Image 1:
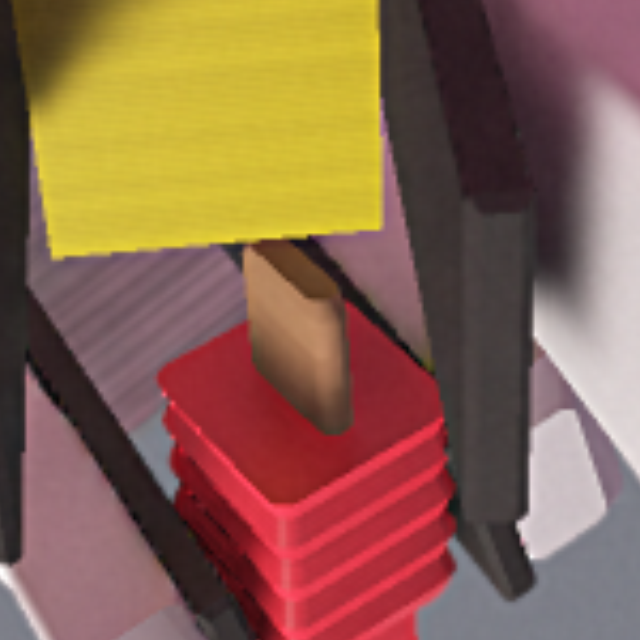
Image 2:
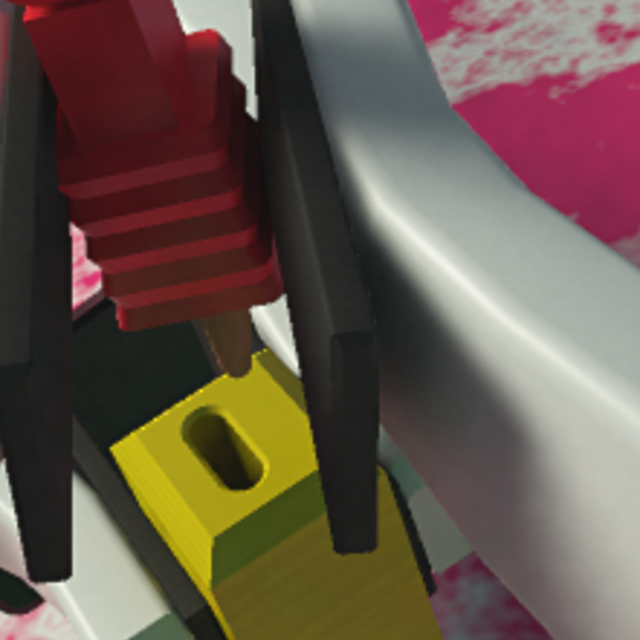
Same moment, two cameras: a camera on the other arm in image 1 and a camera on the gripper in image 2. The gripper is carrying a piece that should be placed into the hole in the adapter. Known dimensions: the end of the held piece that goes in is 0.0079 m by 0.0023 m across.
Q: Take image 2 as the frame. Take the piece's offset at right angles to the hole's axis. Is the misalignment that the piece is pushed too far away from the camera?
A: Yes
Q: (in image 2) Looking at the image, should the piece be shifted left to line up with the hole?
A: Yes
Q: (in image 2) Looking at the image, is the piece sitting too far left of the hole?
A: No
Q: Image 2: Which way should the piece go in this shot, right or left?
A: It should go left.
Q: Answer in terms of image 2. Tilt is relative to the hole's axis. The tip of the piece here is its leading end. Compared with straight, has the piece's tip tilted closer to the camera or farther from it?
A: Closer to the camera.
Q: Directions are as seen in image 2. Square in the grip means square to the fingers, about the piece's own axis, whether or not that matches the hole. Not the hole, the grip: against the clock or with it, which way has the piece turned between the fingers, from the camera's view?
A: with
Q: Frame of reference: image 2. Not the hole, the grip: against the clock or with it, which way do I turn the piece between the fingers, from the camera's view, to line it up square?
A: against
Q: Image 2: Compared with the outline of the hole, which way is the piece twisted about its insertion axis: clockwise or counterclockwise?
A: It's twisted clockwise.
